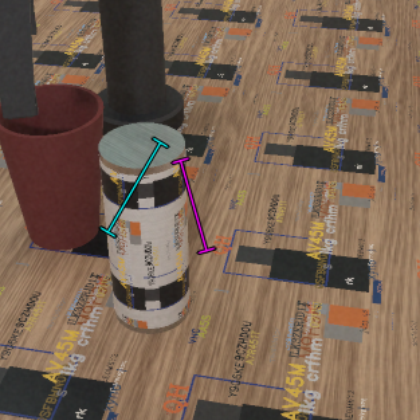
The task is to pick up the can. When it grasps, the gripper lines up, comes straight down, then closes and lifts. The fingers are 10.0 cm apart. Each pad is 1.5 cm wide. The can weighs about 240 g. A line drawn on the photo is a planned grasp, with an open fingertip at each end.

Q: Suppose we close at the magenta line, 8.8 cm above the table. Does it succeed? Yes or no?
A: No
